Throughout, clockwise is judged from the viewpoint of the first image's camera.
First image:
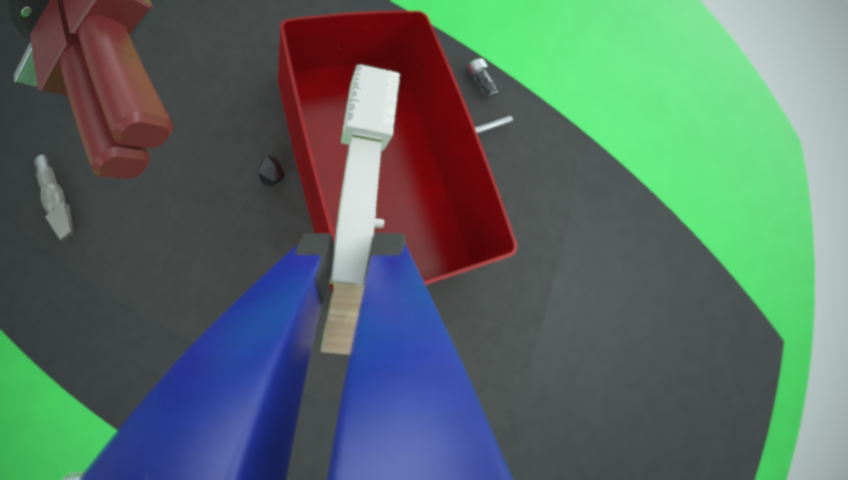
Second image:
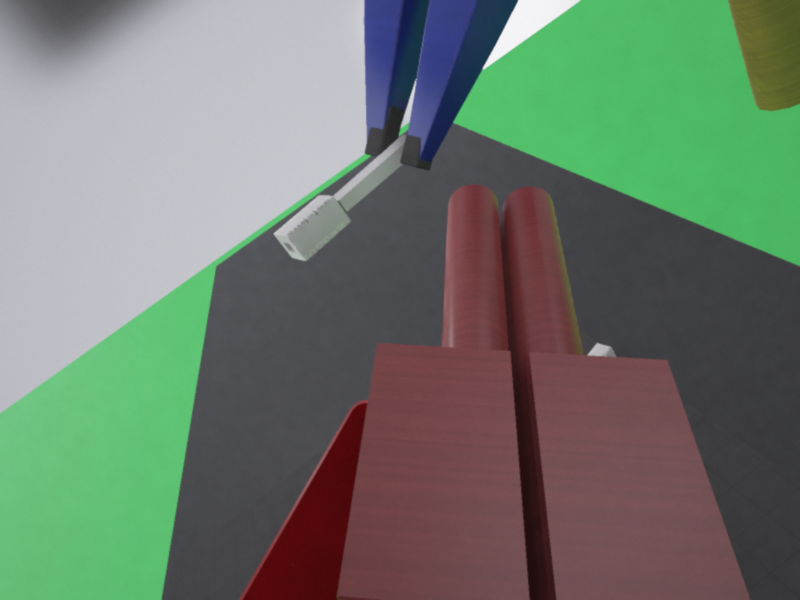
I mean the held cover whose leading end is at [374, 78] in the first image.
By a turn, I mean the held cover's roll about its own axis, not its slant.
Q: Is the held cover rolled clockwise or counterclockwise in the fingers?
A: clockwise
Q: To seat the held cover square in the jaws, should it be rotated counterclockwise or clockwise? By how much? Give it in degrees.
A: counterclockwise, 19 degrees
